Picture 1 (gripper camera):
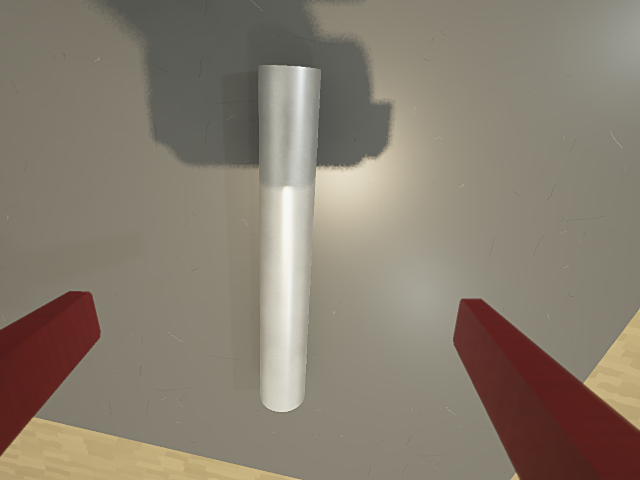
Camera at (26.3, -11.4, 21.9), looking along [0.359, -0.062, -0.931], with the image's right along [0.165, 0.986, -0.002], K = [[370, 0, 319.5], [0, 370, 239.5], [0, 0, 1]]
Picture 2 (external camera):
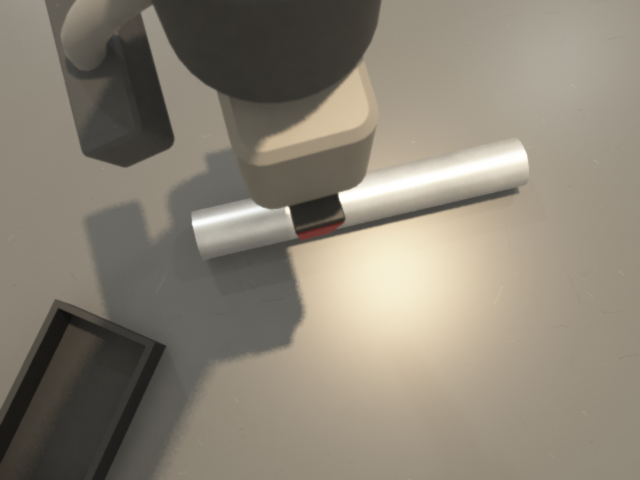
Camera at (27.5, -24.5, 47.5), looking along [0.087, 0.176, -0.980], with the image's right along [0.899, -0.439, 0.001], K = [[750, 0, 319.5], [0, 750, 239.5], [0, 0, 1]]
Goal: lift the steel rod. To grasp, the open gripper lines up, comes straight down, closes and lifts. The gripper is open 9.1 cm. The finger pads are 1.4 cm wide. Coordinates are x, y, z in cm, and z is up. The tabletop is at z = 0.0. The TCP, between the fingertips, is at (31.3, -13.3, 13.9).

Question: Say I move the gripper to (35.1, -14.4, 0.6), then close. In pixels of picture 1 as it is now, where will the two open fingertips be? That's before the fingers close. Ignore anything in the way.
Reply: (223, 251) and (368, 253)

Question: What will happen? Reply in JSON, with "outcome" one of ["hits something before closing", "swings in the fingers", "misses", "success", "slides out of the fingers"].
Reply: {"outcome": "success"}

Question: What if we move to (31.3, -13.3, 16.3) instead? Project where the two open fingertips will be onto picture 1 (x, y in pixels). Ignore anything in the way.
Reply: (24, 383) and (499, 392)

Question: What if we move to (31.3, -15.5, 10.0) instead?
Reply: (101, 261) and (358, 266)

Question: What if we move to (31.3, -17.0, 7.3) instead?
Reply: (100, 241) and (315, 245)

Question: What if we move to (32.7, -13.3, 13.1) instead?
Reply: (130, 341) and (449, 347)
